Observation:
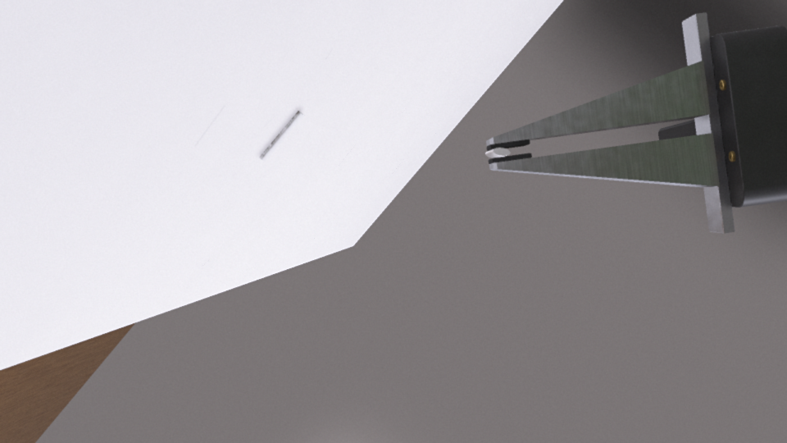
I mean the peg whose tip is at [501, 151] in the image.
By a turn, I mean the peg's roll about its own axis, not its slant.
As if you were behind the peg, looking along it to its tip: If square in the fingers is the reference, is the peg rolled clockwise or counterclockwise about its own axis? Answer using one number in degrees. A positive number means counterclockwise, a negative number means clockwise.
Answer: 16
